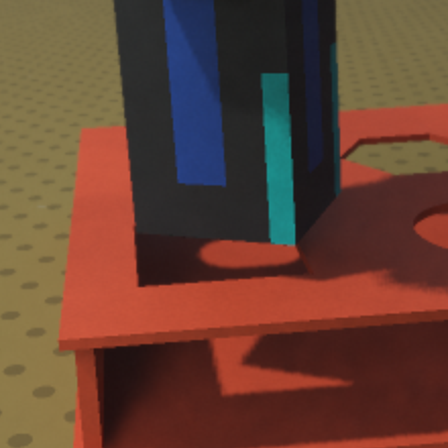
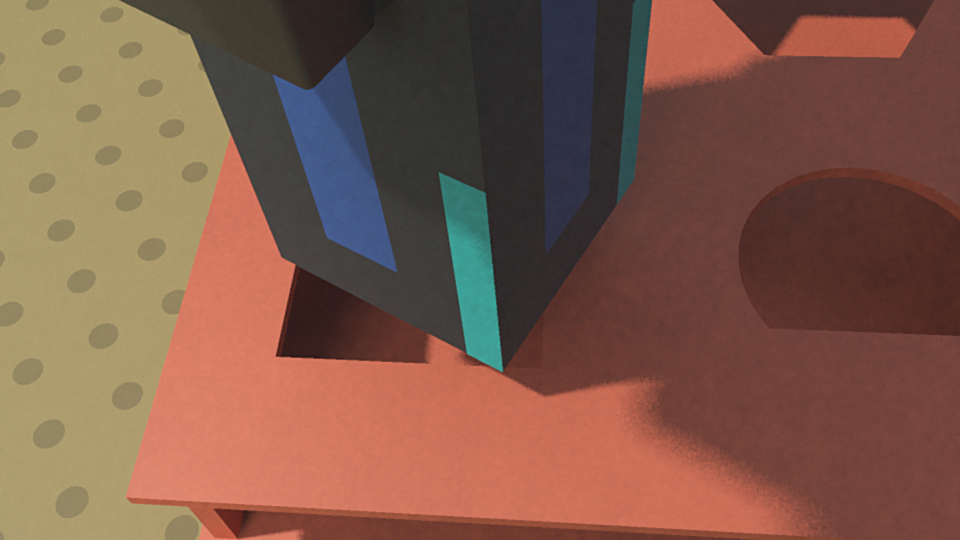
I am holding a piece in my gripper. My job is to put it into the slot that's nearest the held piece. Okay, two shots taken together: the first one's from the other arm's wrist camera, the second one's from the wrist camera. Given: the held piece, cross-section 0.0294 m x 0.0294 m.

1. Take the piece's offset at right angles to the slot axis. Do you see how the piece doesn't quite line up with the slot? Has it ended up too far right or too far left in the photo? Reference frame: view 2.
It's ended up too far right.
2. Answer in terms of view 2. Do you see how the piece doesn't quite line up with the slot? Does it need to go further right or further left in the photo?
It needs to go further left.
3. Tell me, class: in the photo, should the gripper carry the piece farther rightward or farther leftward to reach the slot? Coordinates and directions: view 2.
It should carry it farther leftward.
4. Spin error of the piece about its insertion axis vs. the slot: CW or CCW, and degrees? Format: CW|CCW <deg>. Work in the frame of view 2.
CW 28
